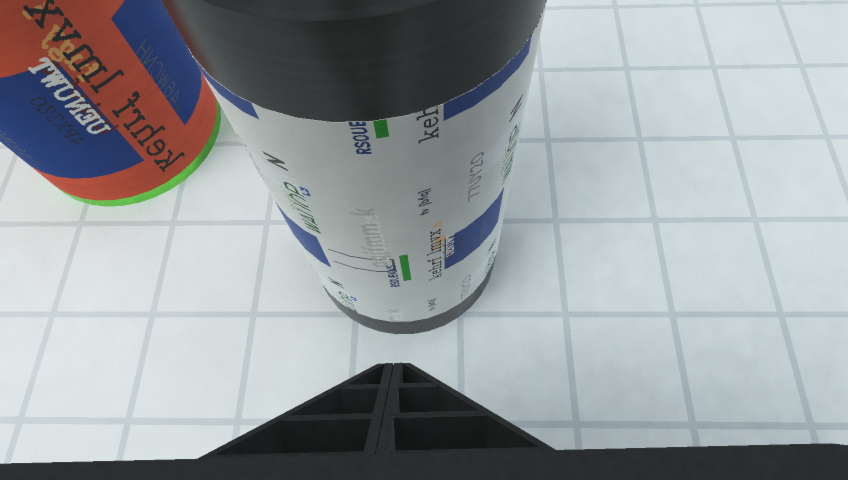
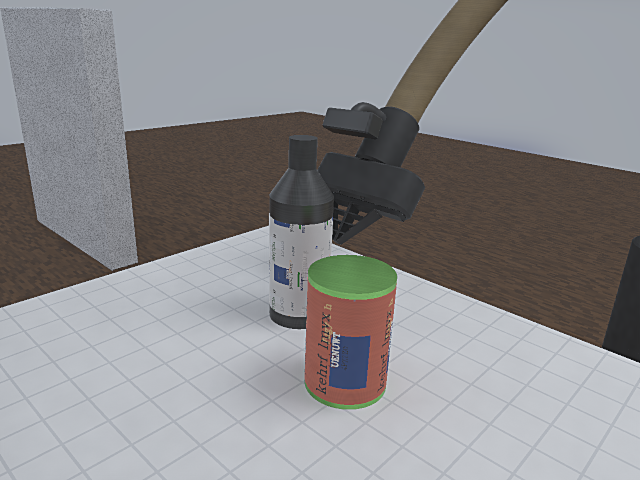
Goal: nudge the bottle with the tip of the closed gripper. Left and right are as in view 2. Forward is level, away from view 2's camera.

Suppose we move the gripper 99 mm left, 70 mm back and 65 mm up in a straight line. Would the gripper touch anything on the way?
Yes
